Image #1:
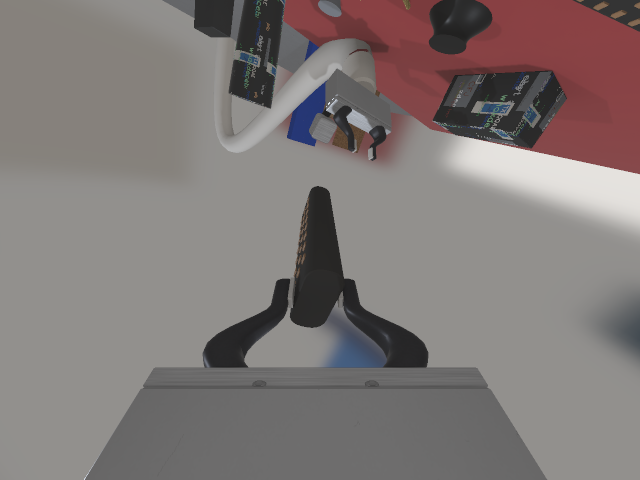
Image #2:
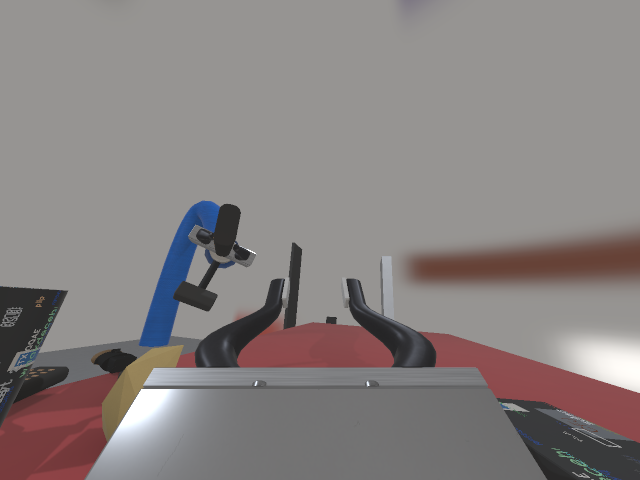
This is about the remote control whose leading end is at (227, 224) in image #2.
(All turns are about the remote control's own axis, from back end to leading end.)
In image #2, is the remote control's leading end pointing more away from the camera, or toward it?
Toward
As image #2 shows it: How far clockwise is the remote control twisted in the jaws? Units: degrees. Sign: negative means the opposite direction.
-18
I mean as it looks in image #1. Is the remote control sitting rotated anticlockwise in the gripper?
No
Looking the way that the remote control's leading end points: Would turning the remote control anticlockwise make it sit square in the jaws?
Yes
